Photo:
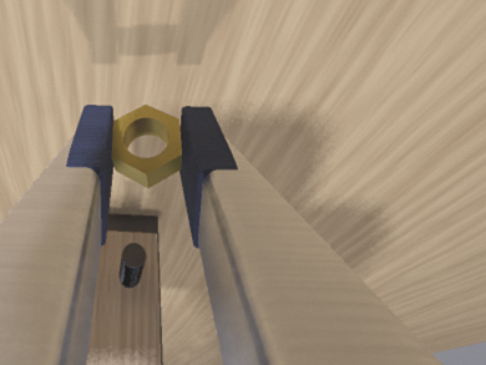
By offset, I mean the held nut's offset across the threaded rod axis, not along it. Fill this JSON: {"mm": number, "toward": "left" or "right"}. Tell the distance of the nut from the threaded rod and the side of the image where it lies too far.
{"mm": 1.9, "toward": "left"}
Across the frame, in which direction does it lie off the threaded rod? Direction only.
left
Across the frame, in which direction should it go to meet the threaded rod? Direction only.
right
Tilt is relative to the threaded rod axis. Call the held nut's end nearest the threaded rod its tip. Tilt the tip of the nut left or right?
Left
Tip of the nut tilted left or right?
Right
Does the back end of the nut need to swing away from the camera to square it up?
Yes
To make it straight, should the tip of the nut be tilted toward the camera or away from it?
The tip should be tilted 7° toward the camera.
